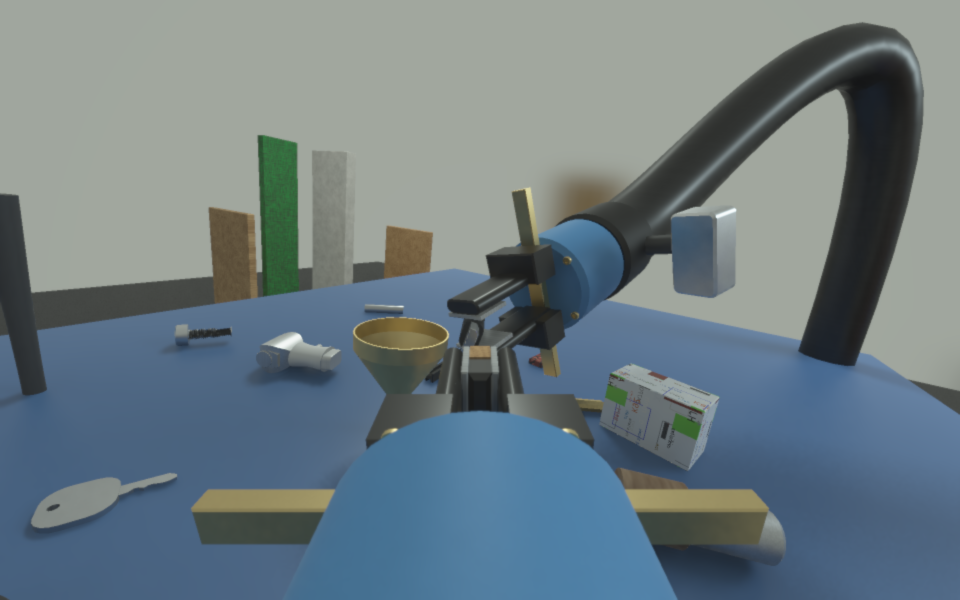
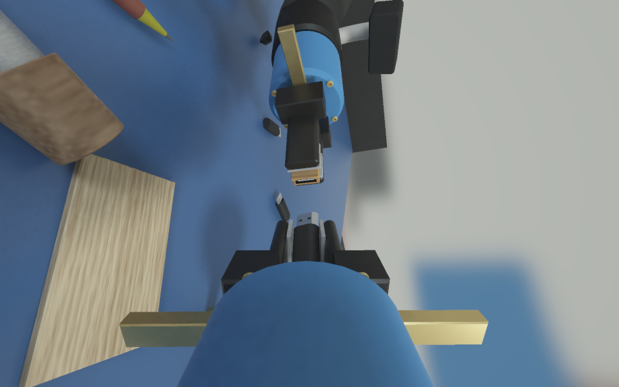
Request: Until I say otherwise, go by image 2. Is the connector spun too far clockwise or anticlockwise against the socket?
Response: anticlockwise
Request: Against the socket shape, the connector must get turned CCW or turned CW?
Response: CW
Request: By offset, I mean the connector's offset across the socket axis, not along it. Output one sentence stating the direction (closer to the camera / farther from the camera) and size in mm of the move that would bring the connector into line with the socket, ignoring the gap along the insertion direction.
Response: Move it 4.5 mm closer to the camera.
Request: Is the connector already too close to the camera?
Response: No
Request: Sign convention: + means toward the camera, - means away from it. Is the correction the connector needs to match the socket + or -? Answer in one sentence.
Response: The correction is +.
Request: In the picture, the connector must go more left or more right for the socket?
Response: More left
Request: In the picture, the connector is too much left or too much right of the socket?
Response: Too much right
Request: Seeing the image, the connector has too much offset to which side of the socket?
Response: The right
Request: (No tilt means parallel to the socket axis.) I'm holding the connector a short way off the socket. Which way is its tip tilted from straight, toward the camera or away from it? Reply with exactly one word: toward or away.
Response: away
